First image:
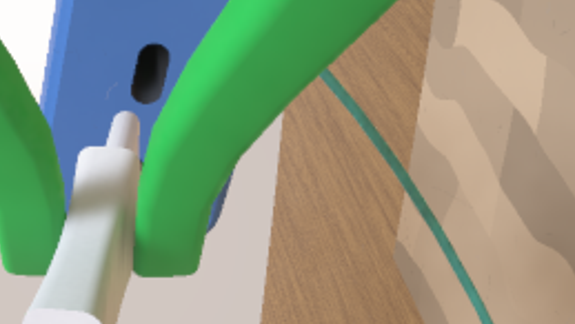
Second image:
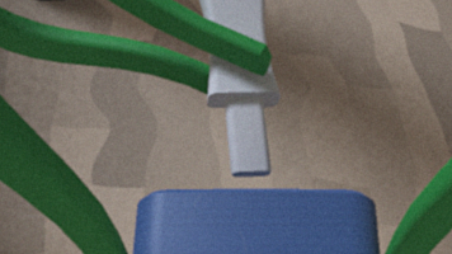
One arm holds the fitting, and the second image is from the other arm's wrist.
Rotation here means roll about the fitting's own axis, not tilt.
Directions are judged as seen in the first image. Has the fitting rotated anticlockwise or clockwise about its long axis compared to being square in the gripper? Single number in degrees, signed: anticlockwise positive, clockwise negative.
0
